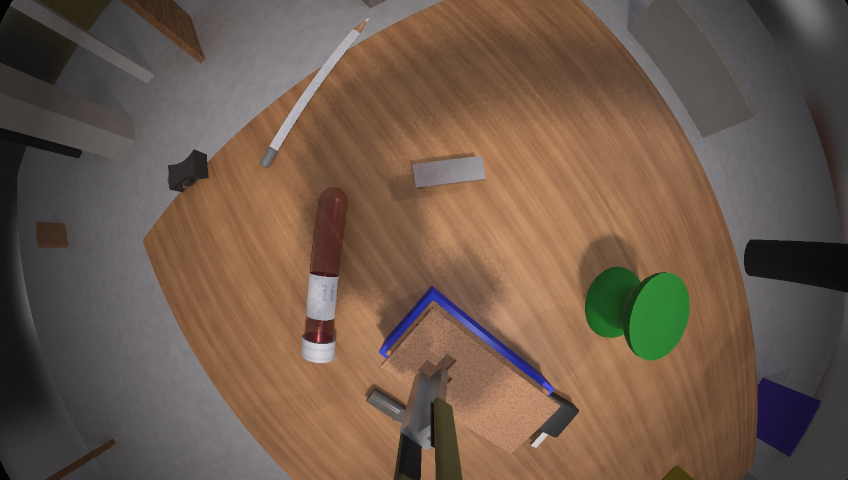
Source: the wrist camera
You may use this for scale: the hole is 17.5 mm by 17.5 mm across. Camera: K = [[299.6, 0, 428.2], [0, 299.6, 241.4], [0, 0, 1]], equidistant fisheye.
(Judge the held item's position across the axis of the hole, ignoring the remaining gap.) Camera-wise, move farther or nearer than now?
Nearer

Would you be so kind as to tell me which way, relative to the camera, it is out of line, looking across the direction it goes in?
Away from the camera

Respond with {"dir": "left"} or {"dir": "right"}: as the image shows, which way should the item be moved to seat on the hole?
{"dir": "right"}

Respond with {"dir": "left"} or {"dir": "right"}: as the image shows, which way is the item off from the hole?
{"dir": "left"}

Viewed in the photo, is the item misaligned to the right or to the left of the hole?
Left

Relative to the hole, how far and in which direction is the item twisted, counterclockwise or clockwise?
It's twisted 5° clockwise.

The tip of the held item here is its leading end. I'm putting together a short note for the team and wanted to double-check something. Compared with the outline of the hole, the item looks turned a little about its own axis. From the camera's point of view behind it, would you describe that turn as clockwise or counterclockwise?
Clockwise

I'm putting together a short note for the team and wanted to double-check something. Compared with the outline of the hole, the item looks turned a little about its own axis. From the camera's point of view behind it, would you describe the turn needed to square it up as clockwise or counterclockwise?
Counterclockwise

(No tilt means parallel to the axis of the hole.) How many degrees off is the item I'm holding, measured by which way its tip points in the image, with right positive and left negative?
5°

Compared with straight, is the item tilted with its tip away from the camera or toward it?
It's tilted with its tip toward the camera.
